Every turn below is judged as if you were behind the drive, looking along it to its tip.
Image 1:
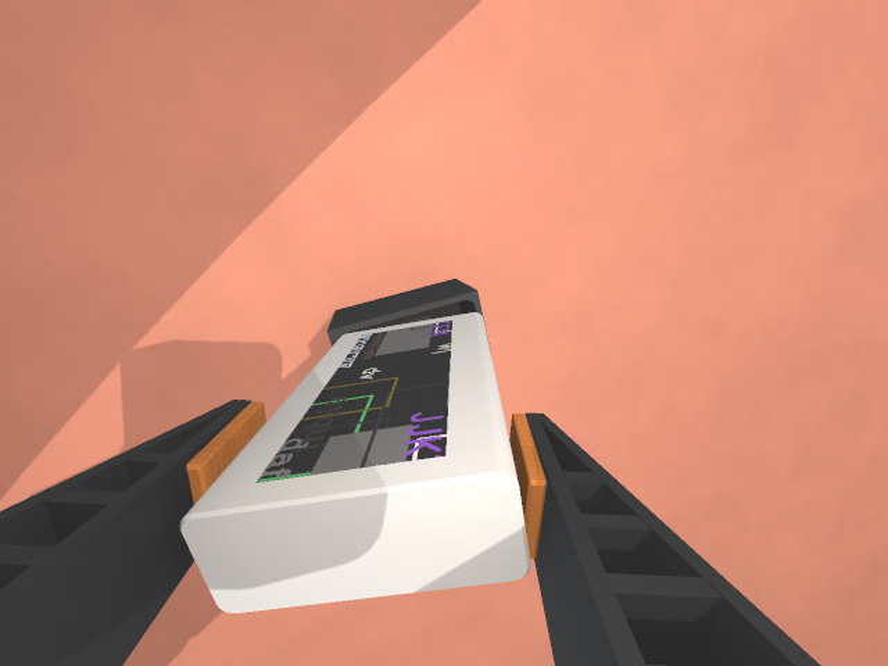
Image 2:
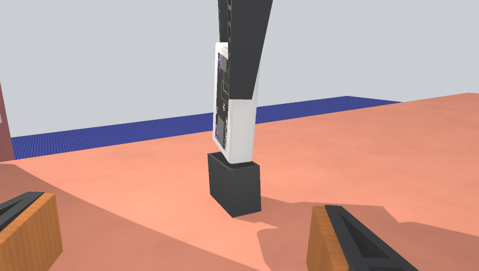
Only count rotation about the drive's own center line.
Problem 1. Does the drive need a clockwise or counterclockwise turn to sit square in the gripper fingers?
clockwise
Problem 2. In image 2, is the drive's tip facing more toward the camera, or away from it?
away
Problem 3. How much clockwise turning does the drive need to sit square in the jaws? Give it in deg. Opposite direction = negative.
12
